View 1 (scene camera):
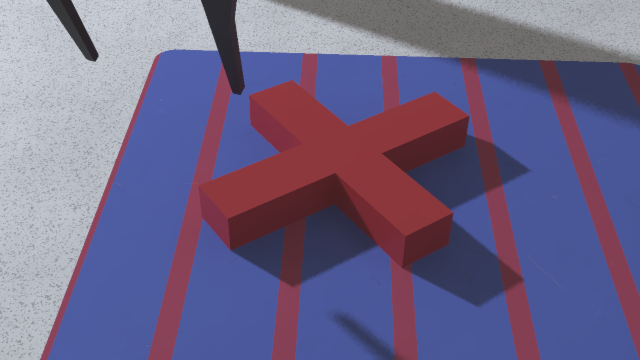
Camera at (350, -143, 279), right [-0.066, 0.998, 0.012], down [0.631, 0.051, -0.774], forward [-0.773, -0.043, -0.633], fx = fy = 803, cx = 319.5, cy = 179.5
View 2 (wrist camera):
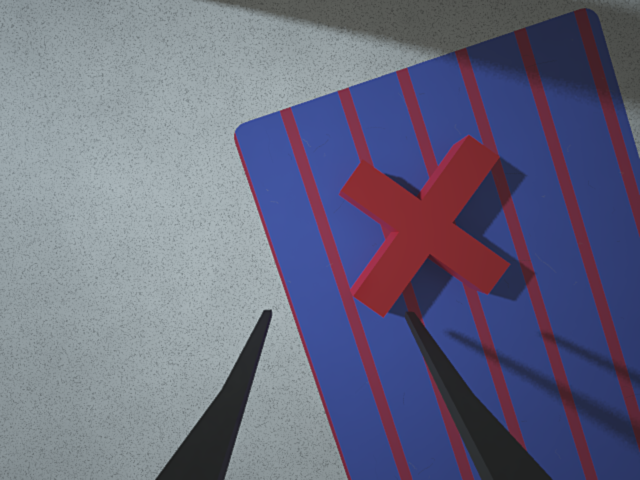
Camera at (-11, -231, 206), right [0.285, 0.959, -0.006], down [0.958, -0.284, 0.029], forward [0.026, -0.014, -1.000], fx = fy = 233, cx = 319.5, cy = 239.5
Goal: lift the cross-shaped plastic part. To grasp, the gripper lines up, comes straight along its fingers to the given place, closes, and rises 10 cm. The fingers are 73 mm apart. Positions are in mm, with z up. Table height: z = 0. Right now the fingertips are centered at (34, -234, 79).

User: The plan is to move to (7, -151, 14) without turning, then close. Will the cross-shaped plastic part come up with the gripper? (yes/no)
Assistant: yes

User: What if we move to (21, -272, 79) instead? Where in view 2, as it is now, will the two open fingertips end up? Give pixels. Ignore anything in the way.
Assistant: (199, 309) and (332, 311)

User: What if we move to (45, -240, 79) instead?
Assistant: (267, 332) and (399, 334)

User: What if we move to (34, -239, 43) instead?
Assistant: (277, 296) and (380, 297)

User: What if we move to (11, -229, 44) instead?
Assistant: (280, 261) and (384, 263)

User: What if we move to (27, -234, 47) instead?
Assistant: (278, 285) and (385, 287)

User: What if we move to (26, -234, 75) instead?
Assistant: (269, 295) and (398, 297)

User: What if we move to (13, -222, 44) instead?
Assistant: (291, 261) and (396, 263)

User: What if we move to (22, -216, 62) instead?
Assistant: (300, 276) and (418, 277)
